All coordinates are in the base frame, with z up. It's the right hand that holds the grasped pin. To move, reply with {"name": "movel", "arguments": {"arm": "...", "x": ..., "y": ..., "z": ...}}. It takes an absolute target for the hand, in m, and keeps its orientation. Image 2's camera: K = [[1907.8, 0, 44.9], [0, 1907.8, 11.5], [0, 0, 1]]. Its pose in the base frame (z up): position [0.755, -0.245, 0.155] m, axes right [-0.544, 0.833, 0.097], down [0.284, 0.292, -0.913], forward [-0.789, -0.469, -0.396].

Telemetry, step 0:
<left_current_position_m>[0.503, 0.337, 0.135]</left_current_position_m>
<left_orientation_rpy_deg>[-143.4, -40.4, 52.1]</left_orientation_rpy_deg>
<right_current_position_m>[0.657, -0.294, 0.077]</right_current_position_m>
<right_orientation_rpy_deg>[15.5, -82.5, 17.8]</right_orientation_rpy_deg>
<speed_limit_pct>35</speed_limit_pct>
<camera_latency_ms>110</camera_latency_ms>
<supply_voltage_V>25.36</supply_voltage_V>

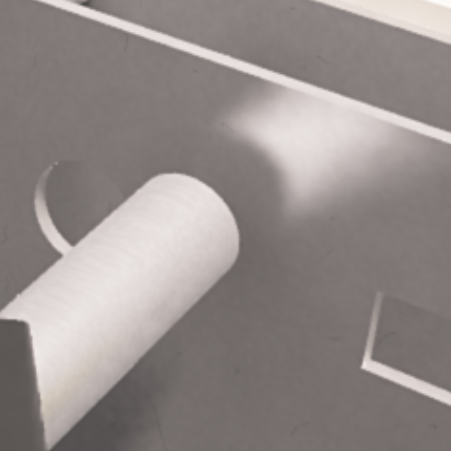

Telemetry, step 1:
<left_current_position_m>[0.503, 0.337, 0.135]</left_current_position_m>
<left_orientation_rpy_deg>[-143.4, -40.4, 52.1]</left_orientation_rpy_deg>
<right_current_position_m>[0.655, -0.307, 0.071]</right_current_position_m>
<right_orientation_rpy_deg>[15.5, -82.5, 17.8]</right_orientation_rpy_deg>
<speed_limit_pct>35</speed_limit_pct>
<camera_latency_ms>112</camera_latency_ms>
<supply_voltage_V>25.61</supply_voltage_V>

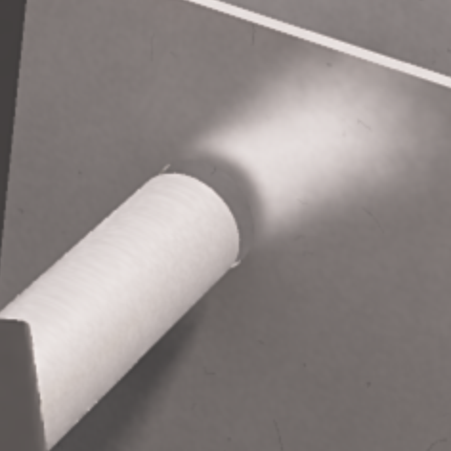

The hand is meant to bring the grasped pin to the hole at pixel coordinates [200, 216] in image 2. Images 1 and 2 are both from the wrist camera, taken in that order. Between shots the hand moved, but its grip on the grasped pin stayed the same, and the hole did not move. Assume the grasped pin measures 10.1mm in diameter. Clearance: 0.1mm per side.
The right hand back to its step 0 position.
{"name": "movel", "arguments": {"arm": "right", "x": 0.657, "y": -0.294, "z": 0.077}}
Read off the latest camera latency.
112 ms
